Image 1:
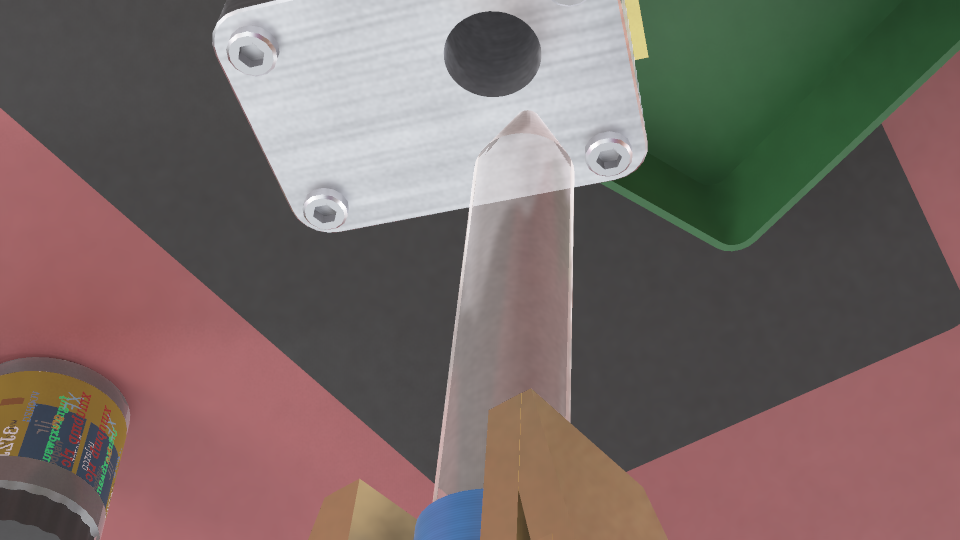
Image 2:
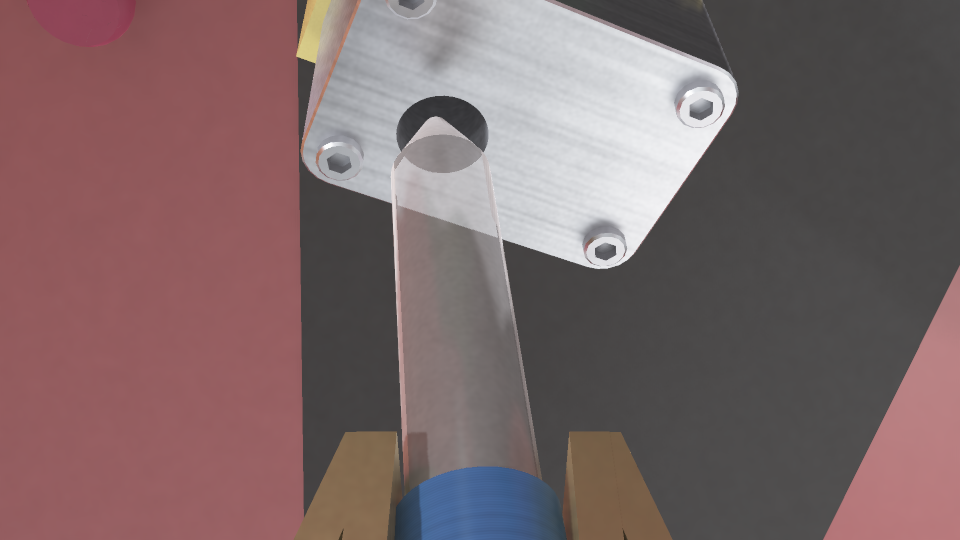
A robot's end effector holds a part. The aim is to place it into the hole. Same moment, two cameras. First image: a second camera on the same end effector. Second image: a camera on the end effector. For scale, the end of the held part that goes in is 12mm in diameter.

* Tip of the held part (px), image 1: x=527, y=119
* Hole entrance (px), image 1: x=492, y=55
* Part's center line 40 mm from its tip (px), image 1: x=511, y=359
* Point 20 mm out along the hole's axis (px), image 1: x=489, y=145
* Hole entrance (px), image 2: x=442, y=135
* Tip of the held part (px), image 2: x=435, y=126
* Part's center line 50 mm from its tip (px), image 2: x=467, y=428
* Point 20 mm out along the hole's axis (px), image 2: x=443, y=226
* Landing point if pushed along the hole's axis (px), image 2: x=435, y=94
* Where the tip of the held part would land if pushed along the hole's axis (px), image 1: x=527, y=86

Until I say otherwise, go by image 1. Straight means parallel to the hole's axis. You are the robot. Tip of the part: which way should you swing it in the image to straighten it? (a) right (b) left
b

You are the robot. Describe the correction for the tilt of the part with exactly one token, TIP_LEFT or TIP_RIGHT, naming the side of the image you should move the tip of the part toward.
TIP_LEFT

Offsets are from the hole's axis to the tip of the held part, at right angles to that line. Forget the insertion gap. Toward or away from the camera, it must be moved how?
Toward the camera

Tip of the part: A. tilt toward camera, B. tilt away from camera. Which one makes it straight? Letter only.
B

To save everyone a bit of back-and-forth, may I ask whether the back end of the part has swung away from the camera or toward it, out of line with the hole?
Away
